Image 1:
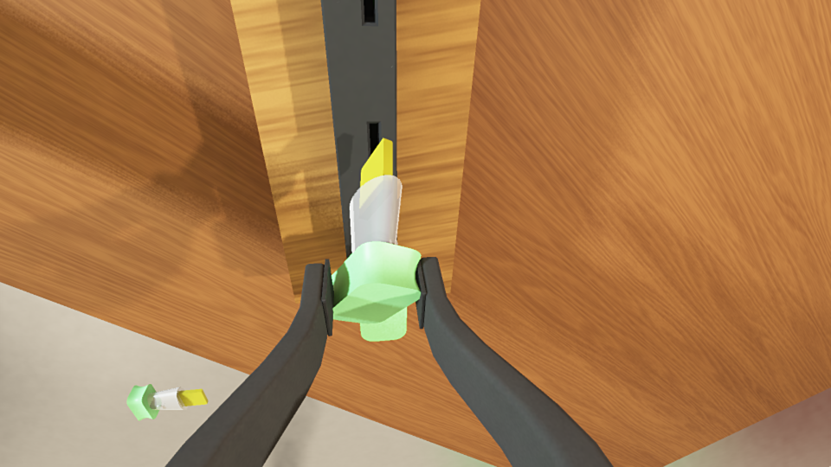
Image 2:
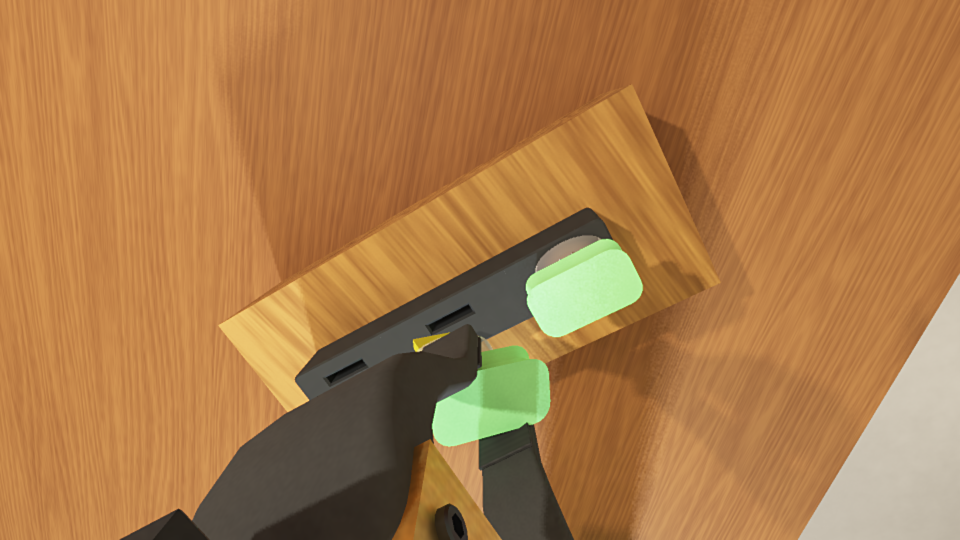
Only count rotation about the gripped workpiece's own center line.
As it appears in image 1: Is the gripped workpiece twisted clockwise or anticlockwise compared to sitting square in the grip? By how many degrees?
Clockwise, 26°
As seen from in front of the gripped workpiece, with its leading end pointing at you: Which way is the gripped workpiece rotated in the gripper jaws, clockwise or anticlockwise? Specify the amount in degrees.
Anticlockwise, 26°
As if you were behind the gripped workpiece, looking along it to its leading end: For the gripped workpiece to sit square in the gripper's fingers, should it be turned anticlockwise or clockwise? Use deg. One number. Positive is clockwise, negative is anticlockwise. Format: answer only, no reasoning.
-26
